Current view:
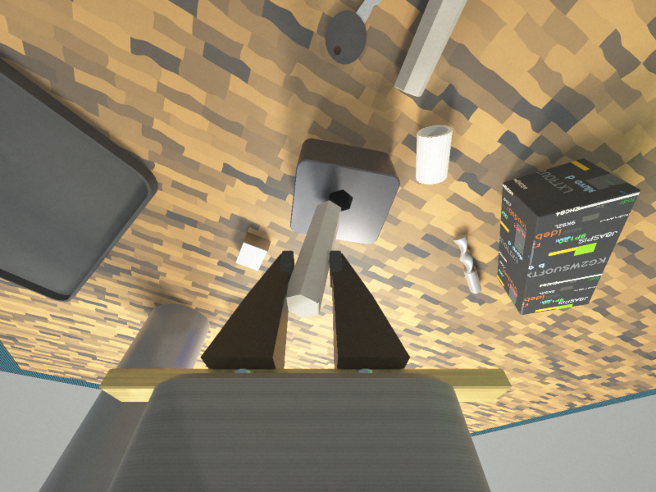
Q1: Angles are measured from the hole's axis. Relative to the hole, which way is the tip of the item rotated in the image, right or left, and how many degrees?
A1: Right, 8 degrees

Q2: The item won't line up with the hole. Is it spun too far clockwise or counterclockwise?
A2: It's spun 10° too far counterclockwise.

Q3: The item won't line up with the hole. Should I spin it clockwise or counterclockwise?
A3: Spin it 10° clockwise.

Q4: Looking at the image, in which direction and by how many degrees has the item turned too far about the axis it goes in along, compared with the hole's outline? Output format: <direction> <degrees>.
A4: counterclockwise 10

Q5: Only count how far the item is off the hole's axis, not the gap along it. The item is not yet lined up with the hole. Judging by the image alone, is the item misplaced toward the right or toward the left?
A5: Toward the left

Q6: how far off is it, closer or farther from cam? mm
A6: farther, 2.9 mm

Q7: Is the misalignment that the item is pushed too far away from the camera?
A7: Yes
